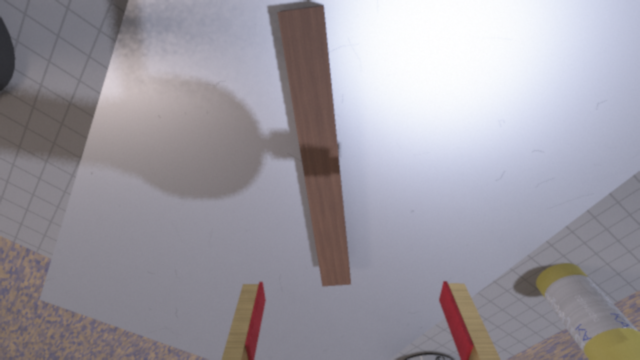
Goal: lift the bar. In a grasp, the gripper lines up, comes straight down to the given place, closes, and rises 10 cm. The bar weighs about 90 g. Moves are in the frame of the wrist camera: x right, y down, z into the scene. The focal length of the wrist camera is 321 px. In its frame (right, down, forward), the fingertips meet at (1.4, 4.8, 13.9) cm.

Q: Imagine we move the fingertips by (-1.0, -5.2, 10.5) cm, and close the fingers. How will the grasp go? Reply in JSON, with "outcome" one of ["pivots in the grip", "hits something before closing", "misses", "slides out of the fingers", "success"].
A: {"outcome": "success"}

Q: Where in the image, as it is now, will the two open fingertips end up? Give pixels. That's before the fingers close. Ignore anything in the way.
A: (274, 175) and (374, 174)

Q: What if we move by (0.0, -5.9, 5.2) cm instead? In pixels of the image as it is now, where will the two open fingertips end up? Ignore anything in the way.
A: (279, 162) and (407, 160)

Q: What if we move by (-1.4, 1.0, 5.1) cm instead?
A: (256, 278) and (384, 277)

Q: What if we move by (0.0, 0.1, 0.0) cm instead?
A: (264, 294) and (440, 293)

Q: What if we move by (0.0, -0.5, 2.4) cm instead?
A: (272, 264) and (422, 264)

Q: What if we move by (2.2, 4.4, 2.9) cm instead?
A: (315, 355) and (461, 355)

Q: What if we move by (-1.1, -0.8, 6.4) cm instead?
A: (264, 243) and (384, 242)

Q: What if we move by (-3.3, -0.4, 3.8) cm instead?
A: (217, 258) and (355, 258)

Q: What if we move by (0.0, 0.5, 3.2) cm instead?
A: (274, 279) and (418, 279)
